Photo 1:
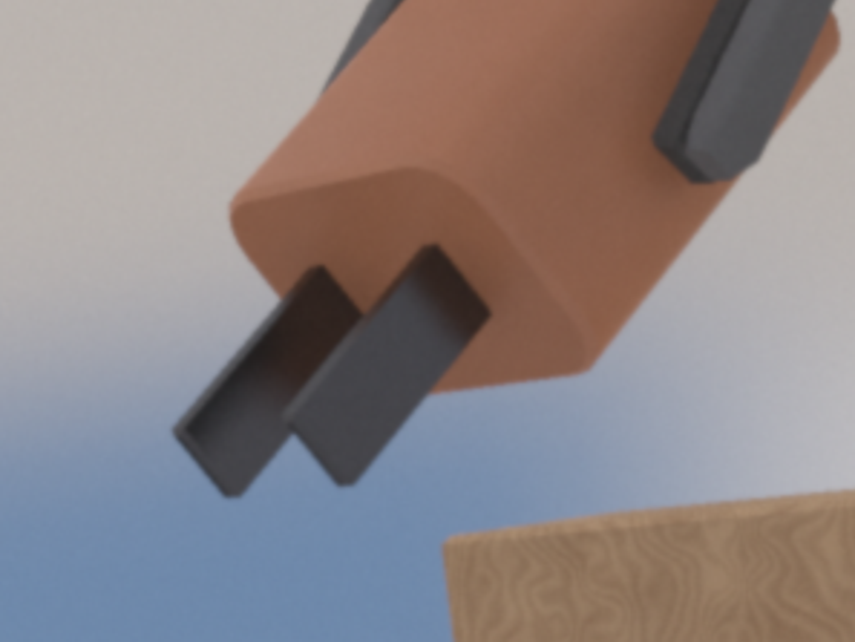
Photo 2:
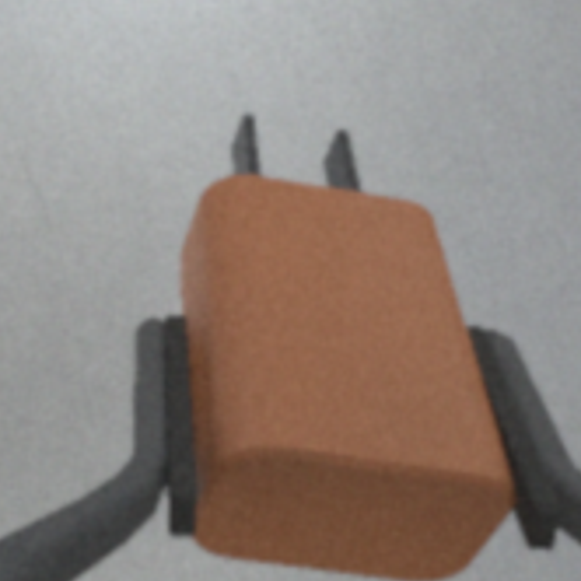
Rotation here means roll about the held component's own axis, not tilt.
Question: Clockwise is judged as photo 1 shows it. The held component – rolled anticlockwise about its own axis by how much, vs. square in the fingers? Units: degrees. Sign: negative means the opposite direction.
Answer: 10
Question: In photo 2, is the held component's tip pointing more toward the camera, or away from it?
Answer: away
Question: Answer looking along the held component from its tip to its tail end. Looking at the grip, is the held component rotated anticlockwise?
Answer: yes
